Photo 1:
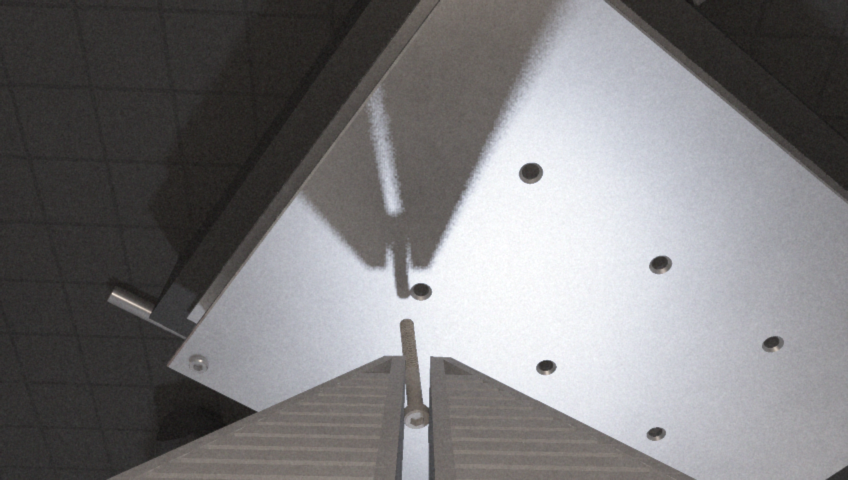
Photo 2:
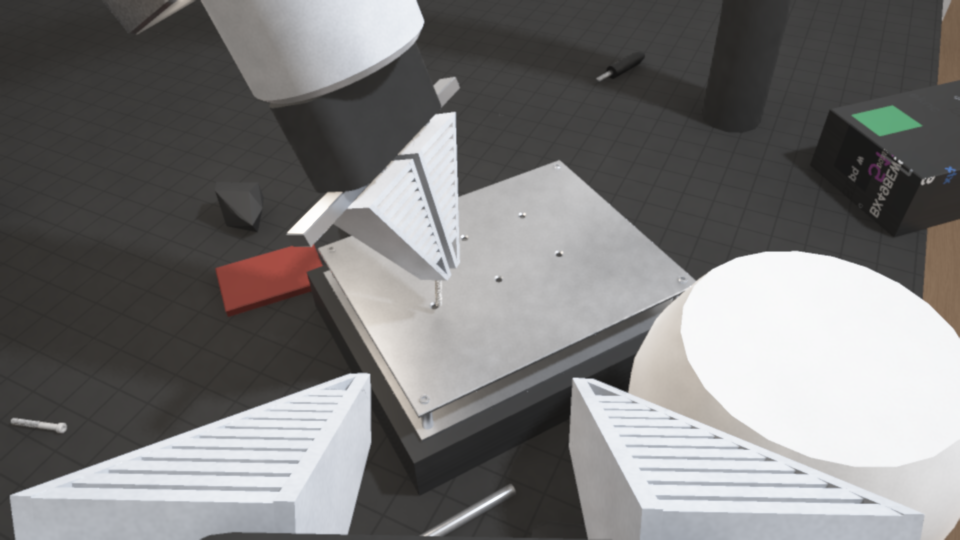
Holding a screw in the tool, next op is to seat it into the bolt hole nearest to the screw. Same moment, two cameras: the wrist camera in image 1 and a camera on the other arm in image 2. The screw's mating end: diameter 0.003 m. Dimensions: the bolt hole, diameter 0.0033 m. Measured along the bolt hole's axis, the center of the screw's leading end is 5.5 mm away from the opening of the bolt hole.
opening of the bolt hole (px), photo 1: (421, 291)
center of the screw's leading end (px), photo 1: (406, 323)
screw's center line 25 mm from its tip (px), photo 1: (416, 412)
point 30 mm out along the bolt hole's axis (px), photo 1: (419, 394)
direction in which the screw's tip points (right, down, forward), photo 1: [-0.09, -0.54, 0.84]
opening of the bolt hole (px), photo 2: (434, 305)
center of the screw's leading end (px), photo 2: (438, 304)
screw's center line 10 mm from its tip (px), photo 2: (438, 287)
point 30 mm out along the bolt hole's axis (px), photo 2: (429, 258)
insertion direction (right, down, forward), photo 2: [0.03, 0.72, 0.69]
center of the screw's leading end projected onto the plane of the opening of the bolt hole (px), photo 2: (439, 312)
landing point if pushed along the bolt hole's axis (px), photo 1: (407, 307)

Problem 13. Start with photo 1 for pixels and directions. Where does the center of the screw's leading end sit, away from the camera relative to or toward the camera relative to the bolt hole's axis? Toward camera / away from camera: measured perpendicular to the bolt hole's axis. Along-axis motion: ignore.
away

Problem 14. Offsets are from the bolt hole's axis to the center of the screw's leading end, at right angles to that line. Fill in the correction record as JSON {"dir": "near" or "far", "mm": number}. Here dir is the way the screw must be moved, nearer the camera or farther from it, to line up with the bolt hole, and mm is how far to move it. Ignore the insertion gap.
{"dir": "near", "mm": 4.1}

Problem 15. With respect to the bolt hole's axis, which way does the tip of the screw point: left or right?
left

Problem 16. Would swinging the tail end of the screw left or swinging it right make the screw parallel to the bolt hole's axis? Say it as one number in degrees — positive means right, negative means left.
-5.4

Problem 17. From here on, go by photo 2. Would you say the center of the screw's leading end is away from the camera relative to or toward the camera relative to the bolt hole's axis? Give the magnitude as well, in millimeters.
toward, 4.5 mm

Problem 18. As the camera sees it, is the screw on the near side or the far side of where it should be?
the near side
